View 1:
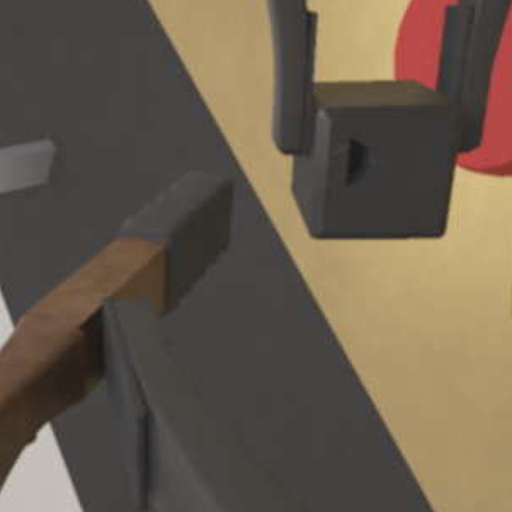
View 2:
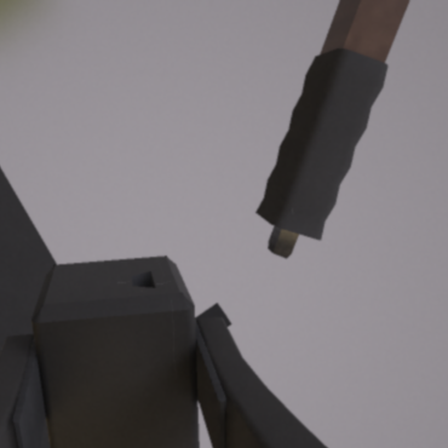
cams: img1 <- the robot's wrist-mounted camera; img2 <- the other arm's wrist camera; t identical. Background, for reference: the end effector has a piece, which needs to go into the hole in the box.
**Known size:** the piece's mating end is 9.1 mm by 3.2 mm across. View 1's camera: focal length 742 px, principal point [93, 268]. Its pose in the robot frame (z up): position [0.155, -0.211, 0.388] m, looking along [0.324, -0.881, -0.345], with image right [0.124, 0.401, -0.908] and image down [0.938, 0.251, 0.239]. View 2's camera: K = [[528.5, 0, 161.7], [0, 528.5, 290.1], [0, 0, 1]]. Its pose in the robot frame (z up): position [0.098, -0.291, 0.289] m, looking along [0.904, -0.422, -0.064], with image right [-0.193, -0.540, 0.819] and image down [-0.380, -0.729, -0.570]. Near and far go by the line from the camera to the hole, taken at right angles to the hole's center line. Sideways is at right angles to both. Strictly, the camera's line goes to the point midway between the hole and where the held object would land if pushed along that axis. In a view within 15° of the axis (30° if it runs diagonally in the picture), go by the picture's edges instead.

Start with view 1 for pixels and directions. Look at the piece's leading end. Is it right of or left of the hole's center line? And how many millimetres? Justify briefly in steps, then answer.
Leading end at [215, 204], hole at [358, 162]
Gap along the axis ≈ 0.7 mm
Pushed straight in, it lands at [215, 203]
Its miss has a component of 147.0 px left
Scale that way ≈ 4.93 px/mm
Offset = 147.0 / 4.93 = 29.8 mm
Answer: Left, 29.8 mm
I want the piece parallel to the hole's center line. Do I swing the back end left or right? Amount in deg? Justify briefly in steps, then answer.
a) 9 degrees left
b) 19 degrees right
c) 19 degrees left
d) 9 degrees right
Leading end at [215, 204]
50 mm back along its center line: [115, 299]
If it were straight, that would be at [227, 307]
The difference has a component of 101.4 px left
At about 6.27 px/mm, that's 101.4 / 6.27 = 16.2 mm
Its back end leans asin(16.2 / 50) = 19° that way, so its leading end points right
Answer: b
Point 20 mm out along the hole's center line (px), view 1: [381, 191]
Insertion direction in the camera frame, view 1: [0.12, -0.40, 0.91]
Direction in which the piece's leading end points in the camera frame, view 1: [0.45, -0.38, 0.81]
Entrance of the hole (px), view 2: [142, 280]
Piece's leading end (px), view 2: [276, 252]
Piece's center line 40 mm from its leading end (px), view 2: [351, 55]
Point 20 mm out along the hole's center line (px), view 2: [135, 174]
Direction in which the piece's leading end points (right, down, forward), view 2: [-0.30, 0.91, 0.28]
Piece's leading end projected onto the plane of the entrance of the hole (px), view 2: [276, 256]
